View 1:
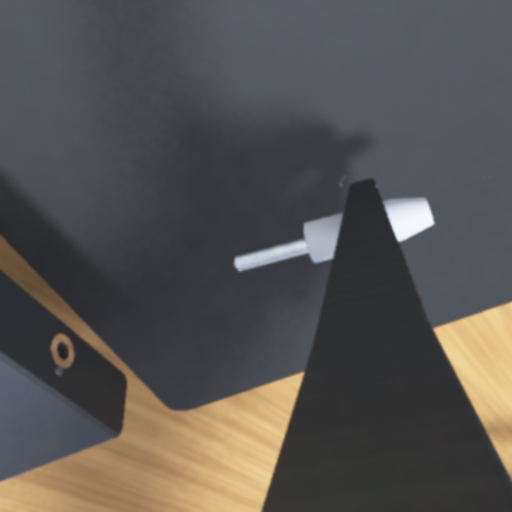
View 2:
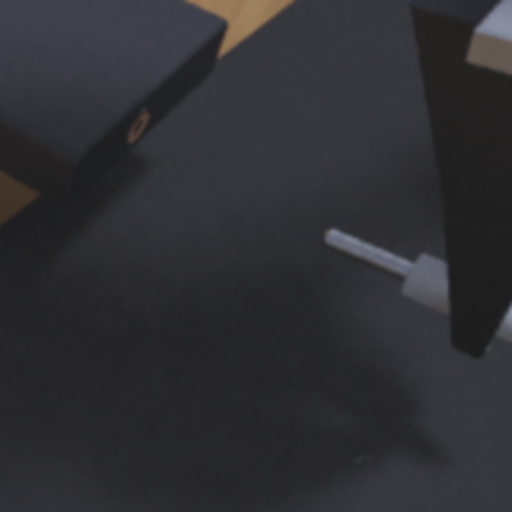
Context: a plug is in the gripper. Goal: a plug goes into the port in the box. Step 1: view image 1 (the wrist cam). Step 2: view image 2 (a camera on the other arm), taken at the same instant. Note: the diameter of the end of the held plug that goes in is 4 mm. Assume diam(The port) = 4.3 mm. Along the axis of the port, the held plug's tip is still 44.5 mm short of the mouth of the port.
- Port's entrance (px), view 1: (63, 350)
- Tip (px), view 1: (235, 262)
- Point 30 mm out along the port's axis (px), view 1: (182, 303)
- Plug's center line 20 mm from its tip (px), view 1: (318, 240)
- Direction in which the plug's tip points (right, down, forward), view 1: [-0.95, 0.28, 0.15]
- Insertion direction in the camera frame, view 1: [-0.93, 0.38, 0.05]
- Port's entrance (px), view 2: (137, 127)
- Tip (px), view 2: (325, 236)
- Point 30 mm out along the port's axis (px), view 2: (262, 194)
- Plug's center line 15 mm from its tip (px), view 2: (398, 267)
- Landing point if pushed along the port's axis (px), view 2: (138, 135)
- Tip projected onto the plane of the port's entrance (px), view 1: (61, 332)
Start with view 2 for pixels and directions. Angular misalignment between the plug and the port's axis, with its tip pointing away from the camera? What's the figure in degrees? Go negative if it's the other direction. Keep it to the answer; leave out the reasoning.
+6
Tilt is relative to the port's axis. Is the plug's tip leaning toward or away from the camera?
It's leaning away from the camera.
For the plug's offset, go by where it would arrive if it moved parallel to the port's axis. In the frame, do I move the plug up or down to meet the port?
up
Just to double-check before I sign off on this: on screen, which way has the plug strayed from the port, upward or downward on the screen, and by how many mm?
Downward, 2 mm
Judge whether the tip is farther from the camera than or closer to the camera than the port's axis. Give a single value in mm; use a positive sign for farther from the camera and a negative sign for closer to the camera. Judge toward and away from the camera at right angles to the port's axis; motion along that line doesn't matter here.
+4
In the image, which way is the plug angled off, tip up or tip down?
Tip down
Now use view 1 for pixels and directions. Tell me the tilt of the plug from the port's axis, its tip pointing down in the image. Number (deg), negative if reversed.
-6
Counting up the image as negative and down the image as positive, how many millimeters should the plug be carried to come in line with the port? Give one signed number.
+4 mm
